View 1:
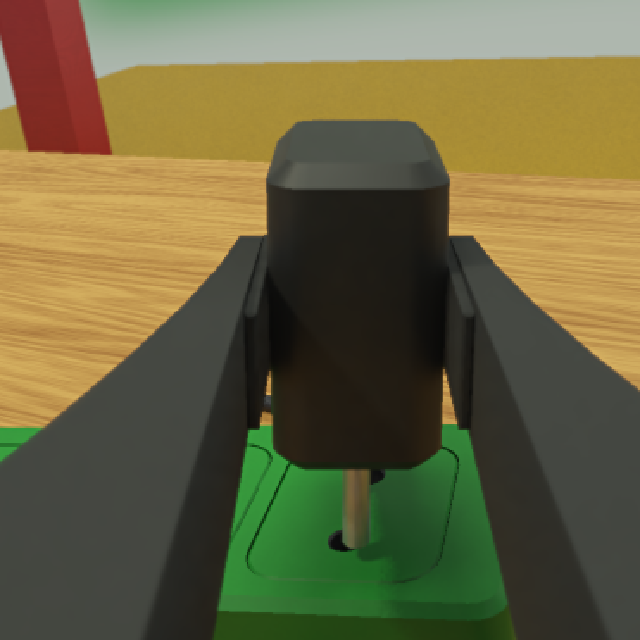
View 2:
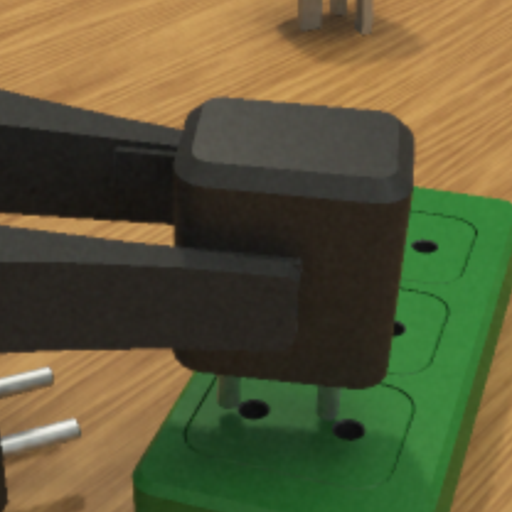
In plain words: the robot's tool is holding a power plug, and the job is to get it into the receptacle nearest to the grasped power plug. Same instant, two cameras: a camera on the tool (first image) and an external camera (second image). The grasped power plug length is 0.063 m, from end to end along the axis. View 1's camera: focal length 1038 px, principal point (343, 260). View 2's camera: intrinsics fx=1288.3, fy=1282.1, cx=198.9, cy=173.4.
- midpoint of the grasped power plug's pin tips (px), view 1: (355, 511)
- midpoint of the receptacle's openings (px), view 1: (357, 505)
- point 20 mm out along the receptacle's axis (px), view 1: (342, 404)
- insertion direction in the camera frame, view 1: [0.13, 0.93, 0.35]
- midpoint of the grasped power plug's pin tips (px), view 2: (277, 408)
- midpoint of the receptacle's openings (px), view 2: (300, 419)
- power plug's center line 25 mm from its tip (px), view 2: (284, 310)
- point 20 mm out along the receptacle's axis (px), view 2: (302, 333)
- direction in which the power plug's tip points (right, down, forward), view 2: [-0.02, 0.81, 0.58]
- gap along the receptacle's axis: 2.1 mm
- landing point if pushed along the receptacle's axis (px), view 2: (277, 416)
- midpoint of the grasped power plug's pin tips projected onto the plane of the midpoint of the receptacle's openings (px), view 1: (356, 521)
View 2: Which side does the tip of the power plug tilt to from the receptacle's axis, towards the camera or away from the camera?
away
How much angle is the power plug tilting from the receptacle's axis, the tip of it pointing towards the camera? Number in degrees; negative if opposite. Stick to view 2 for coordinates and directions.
-8
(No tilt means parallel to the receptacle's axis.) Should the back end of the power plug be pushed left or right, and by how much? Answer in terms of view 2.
Left, 3°
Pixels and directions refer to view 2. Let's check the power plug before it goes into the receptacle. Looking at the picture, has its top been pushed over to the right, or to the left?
Right
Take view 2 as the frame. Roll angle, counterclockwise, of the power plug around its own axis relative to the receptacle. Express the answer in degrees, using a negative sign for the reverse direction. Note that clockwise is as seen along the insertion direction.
12
